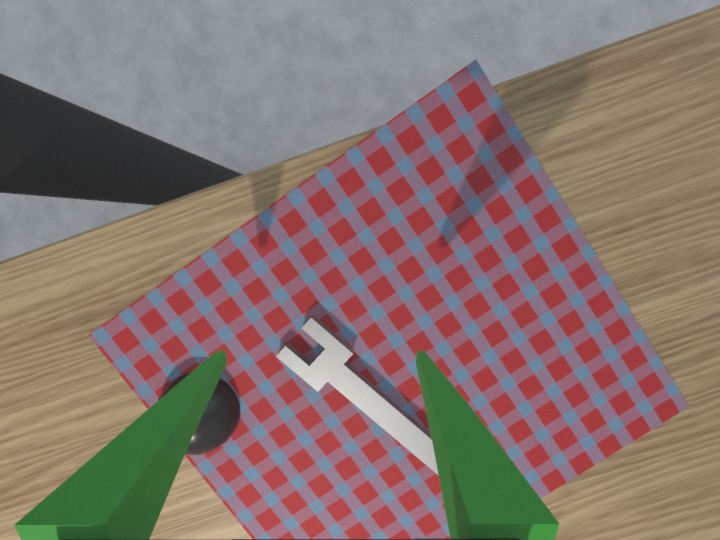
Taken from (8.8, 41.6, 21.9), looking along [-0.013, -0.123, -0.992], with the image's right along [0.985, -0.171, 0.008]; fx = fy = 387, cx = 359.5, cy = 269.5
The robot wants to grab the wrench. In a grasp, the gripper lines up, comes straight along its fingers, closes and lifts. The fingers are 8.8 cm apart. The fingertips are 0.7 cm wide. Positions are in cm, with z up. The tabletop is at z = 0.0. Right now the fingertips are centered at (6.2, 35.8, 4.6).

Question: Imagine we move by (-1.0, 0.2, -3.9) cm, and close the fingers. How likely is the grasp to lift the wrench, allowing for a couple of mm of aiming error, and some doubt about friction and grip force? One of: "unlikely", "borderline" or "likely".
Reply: borderline

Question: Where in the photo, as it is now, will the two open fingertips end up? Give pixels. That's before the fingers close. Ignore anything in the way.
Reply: (231, 331) and (388, 331)

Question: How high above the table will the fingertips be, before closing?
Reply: 0.7 cm
